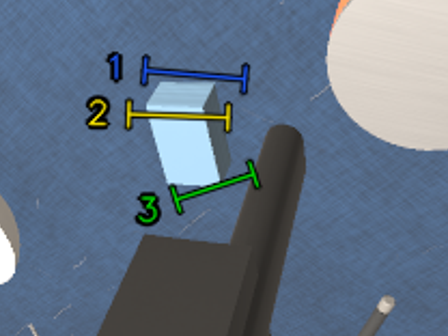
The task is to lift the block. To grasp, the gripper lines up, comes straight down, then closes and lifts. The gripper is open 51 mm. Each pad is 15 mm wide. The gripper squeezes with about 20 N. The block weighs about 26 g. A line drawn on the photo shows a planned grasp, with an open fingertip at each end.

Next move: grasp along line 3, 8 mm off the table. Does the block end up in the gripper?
No.
